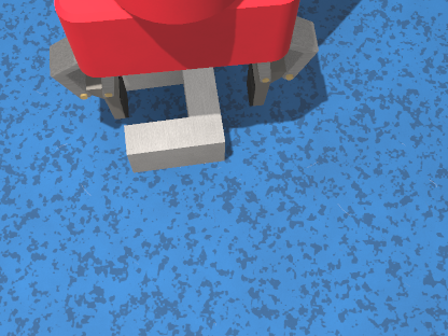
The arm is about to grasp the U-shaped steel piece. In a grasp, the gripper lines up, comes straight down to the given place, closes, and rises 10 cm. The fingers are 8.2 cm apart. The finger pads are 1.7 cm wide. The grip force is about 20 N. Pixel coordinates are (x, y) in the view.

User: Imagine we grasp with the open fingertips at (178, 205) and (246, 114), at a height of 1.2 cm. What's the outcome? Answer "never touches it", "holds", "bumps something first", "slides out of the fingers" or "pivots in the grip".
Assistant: slides out of the fingers
